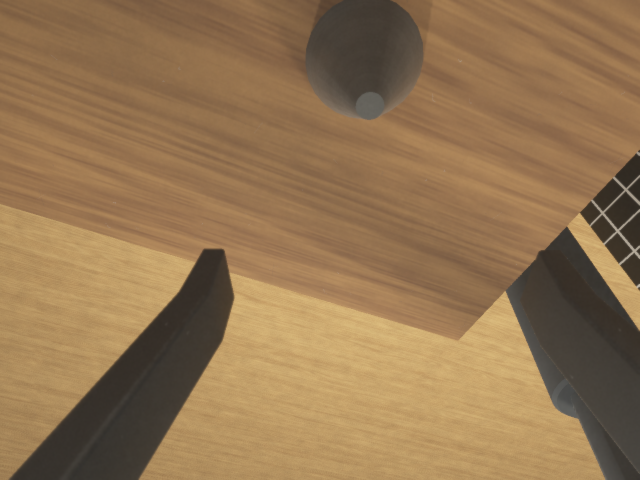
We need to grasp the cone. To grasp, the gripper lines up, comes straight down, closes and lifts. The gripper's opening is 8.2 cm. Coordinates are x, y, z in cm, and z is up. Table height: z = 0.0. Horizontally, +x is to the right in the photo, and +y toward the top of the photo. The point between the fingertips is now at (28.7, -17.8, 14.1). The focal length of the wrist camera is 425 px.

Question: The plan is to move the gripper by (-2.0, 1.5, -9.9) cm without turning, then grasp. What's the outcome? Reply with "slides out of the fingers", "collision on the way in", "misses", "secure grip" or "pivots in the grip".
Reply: secure grip

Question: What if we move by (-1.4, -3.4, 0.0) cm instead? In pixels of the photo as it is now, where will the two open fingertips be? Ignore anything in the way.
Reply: (201, 348) and (453, 352)

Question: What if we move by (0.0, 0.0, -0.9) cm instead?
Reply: (236, 254) and (517, 256)

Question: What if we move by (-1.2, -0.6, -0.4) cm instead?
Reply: (195, 281) and (475, 283)

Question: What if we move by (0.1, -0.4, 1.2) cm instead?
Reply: (226, 317) and (543, 321)

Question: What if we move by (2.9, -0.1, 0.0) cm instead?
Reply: (333, 280) and (636, 283)

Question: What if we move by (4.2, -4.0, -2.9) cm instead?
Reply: (365, 303) and (582, 306)
